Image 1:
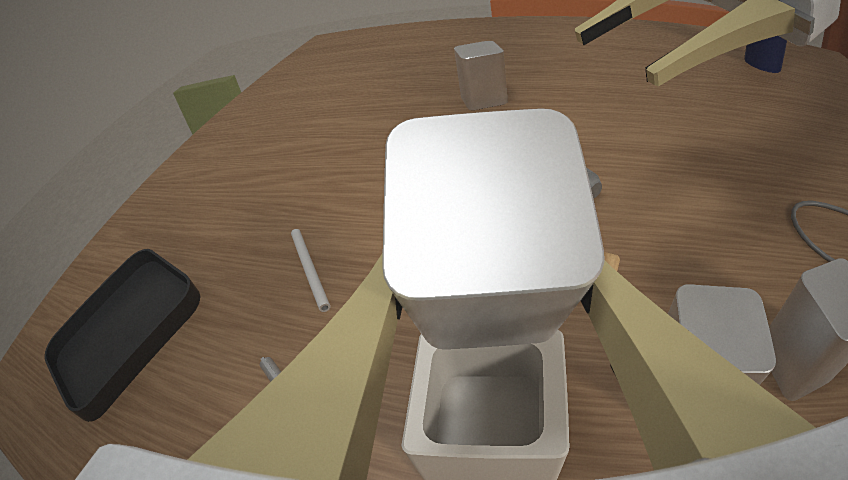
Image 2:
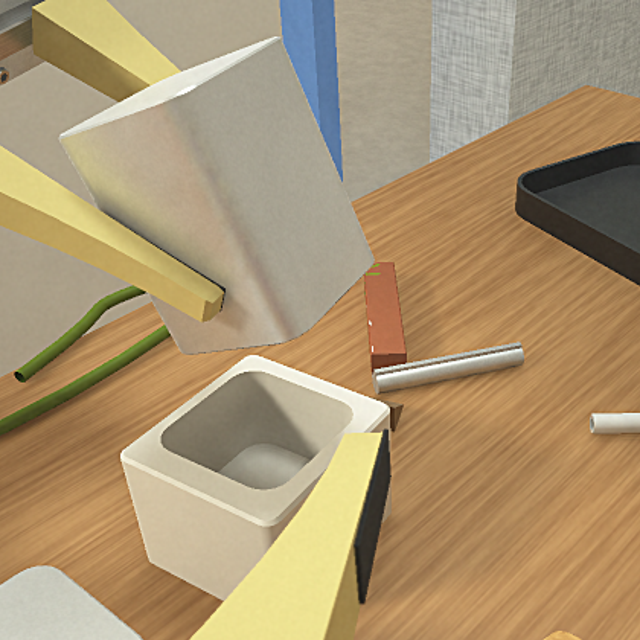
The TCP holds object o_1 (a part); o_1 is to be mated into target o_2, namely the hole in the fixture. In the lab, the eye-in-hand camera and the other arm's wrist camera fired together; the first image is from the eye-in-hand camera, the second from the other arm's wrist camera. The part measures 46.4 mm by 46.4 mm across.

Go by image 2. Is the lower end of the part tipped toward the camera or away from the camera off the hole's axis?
toward
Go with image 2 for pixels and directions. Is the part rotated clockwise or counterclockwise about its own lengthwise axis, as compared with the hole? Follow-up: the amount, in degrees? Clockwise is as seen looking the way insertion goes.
counterclockwise, 5 degrees
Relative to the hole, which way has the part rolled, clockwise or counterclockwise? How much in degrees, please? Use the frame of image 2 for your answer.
counterclockwise, 5 degrees
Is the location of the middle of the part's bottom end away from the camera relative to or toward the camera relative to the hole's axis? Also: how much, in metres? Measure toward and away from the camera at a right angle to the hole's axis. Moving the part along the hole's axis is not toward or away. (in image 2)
toward, 0.0136 m
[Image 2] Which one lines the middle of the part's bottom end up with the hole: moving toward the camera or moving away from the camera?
away
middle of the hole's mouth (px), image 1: (485, 390)
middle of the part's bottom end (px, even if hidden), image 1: (487, 281)
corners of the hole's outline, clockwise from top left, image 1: (434, 342), (542, 341), (544, 445), (419, 442)
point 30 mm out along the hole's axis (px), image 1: (480, 355)
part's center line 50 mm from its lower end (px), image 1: (488, 216)
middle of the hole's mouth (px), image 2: (258, 425)
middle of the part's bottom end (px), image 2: (279, 306)
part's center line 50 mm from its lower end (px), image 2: (192, 132)
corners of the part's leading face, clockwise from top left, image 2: (173, 356), (263, 277), (382, 256), (298, 342)
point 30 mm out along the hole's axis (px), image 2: (247, 348)
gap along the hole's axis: 0.0519 m
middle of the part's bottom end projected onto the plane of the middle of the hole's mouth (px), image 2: (294, 448)
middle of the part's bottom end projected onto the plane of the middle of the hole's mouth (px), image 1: (493, 357)
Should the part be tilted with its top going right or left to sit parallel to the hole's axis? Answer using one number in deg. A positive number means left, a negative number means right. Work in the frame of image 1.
+1
